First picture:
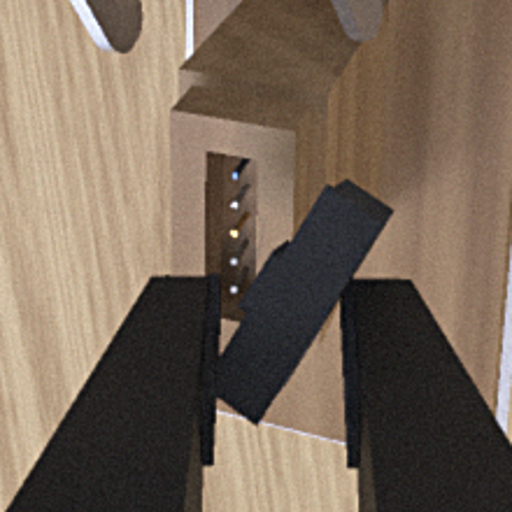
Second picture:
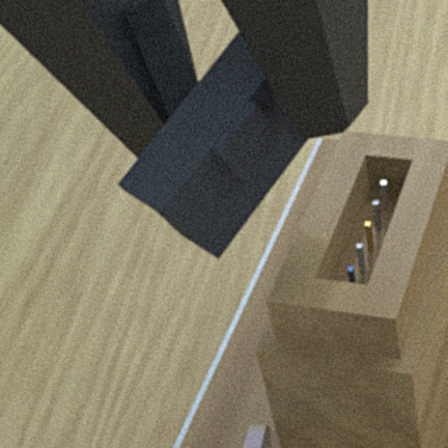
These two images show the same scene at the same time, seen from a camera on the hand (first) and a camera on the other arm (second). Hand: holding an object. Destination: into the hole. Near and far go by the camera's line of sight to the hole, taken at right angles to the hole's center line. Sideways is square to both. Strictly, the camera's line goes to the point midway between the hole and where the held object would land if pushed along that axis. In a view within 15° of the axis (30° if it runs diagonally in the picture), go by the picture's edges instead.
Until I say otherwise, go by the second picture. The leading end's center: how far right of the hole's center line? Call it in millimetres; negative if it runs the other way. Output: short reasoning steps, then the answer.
Leading end at (256, 173), hole at (366, 215)
Gap along the axis ≈ 7.1 mm
Pushed straight in, it lands at (265, 213)
Its miss has a component of 99.5 px left
Scale that way ≈ 7.53 px/mm
Offset = 99.5 / 7.53 = 13.2 mm
Final answer: -13.2

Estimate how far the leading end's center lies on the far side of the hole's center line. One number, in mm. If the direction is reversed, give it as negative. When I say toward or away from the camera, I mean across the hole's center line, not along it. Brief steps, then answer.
The second picture: leading end at (256, 173), hole at (366, 215)
The first picture: leading end at (318, 279), hole at (230, 239)
Let g be the gap along the axis, d the offset away from the second picture's camera, and s the offset to the right in the second picture
s ≈ -13.2 mm
In the second picture it looks 7.2 mm out along the axis: 0.73 g + 0.68 d + 0.04 s = 7.2
In the first picture it looks 11.3 mm across the axis (right is positive): 0.78 d - 0.62 s = 11.3
Solving: g = 6.9 mm, d = 4.0 mm
Final answer: 4.0

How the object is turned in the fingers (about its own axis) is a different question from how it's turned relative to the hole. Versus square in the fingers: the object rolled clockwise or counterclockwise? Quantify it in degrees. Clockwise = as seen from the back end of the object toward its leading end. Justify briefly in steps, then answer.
Across its leading end, its midline runs from (200, 248) to (310, 102)
Square in the fingers, that would run from (245, 259) to (266, 93)
So it's rolled about 32° clockwise
Final answer: Clockwise, 32°

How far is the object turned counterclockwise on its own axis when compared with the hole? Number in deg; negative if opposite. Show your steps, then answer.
Across its leading end, its midline runs from (200, 248) to (310, 102)
Matched to the hole, that would run from (234, 259) to (277, 93)
So it's rolled about 25° clockwise
Final answer: -25

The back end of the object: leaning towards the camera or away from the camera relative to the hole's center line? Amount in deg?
Towards, 20°

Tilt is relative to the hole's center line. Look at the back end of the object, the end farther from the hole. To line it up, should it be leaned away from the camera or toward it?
Away

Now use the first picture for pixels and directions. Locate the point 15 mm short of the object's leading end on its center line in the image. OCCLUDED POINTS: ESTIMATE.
(293, 302)

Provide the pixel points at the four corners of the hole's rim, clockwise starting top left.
(205, 150), (257, 160), (254, 325), (204, 314)

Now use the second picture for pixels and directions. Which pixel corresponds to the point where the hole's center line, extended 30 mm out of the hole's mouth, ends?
(341, 24)

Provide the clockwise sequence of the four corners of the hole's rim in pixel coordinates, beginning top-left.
(365, 154), (413, 159), (367, 285), (314, 278)

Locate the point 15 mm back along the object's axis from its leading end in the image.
(212, 117)

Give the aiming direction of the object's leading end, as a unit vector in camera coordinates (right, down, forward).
[0.22, 0.42, 0.88]

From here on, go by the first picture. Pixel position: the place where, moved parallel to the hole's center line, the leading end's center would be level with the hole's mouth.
(334, 248)

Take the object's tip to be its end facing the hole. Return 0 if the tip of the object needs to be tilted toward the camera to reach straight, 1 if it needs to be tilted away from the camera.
0
